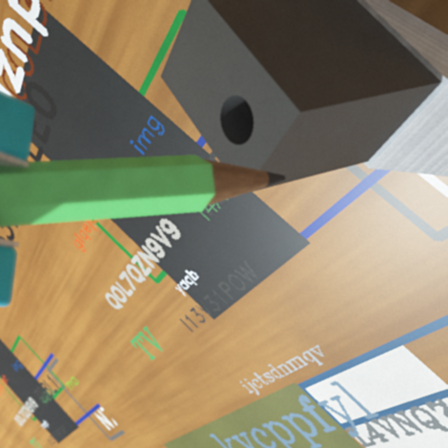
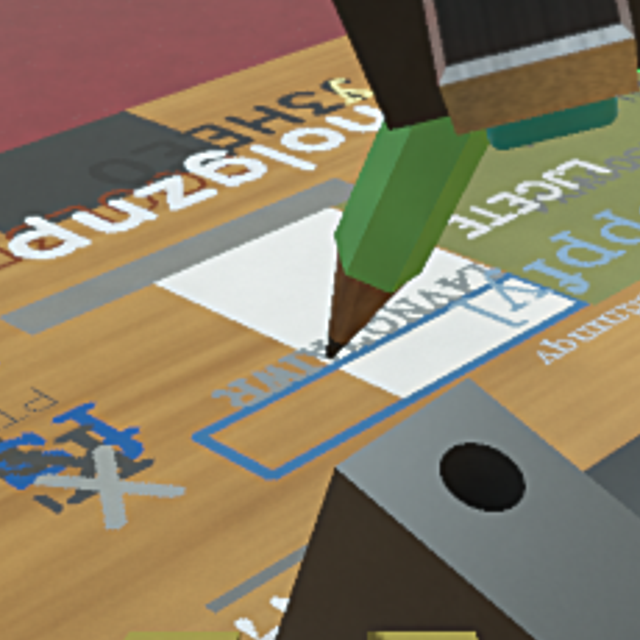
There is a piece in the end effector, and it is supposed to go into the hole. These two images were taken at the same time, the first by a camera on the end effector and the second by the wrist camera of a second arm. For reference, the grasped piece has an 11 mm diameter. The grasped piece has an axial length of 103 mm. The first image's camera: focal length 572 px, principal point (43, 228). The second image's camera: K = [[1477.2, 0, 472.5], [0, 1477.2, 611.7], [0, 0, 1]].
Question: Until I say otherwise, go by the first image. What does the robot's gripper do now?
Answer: Tilt the piece's back end 9.0° toward the bottom of the picture, pivoting on its leading end. Shift the piece 14 mm toward the top of the picture and 19 mm further from the camera. Then slide it straight in.
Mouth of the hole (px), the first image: (236, 120)
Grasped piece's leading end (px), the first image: (283, 177)
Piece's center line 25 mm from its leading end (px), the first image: (174, 184)
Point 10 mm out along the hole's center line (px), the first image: (201, 127)
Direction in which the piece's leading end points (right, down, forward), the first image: [0.95, -0.08, 0.31]
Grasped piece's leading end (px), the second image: (329, 356)
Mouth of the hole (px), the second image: (482, 476)
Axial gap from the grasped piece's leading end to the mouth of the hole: 7 mm
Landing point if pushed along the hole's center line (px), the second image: (317, 394)
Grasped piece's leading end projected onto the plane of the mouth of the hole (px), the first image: (309, 171)

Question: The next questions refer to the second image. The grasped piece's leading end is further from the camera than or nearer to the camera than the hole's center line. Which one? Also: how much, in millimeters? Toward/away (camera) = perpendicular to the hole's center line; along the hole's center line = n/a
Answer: 3 mm further

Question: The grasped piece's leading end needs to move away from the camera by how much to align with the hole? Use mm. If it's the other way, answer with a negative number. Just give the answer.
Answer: -3

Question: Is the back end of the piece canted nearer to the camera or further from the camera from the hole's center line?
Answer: Nearer

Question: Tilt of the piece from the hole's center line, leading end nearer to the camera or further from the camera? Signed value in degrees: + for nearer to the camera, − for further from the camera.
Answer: -7.1
